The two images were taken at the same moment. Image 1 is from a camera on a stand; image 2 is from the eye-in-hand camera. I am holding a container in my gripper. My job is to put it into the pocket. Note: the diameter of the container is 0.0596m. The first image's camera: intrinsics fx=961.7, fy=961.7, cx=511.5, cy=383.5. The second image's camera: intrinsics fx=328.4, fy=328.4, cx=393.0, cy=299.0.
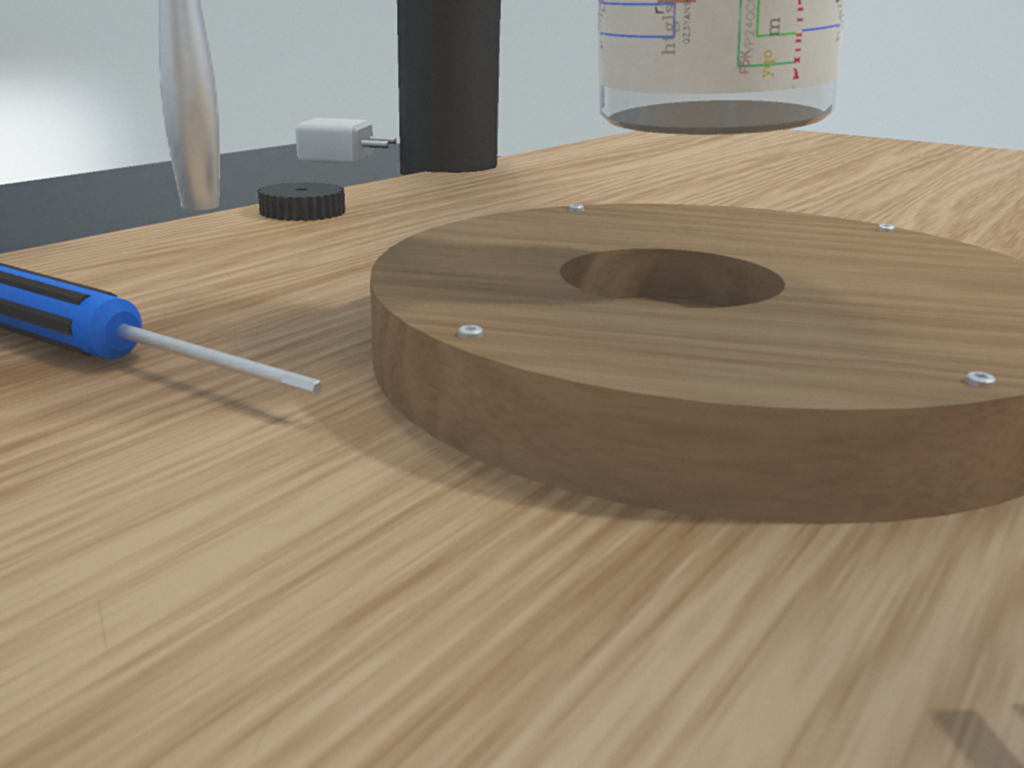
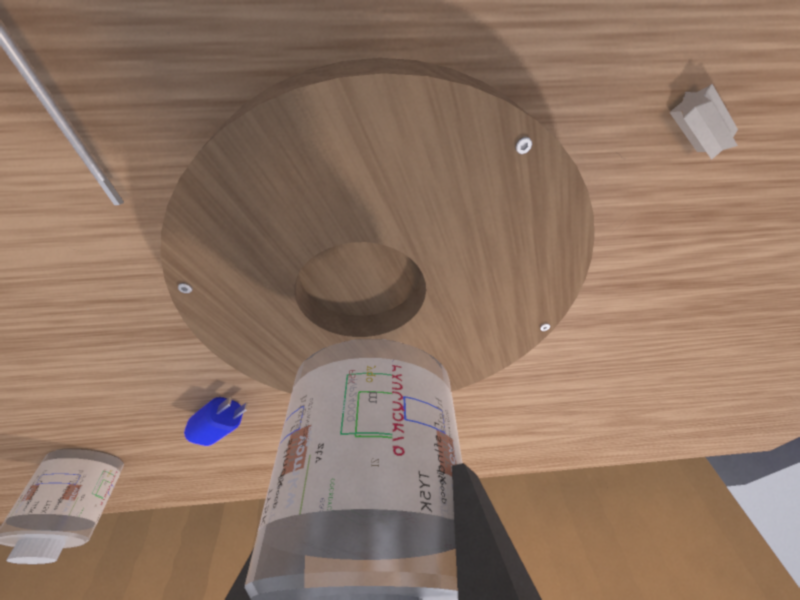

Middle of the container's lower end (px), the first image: [714, 115]
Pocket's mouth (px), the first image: [670, 275]
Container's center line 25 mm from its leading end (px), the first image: [718, 12]
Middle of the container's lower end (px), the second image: [373, 384]
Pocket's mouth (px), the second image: [361, 296]
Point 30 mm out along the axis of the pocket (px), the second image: [362, 347]
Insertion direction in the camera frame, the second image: [-0.08, -0.70, 0.71]
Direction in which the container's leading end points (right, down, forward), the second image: [-0.01, -0.68, 0.73]
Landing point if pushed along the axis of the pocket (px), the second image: [369, 306]
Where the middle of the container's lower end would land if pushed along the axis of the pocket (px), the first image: [699, 276]
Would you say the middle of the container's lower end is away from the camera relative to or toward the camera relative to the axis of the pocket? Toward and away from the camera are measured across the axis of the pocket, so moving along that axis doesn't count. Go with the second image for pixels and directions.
Away
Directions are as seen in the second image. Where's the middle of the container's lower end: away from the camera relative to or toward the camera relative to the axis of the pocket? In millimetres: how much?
Away, 6.9 mm
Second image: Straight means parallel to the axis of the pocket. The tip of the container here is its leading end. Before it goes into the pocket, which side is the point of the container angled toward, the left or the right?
It's angled toward the right.
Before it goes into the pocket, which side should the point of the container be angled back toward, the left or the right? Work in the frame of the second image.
It should be angled back toward the left.
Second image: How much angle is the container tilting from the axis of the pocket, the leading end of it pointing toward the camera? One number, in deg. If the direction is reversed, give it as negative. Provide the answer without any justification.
-2
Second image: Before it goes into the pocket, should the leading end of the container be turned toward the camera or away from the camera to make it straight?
toward
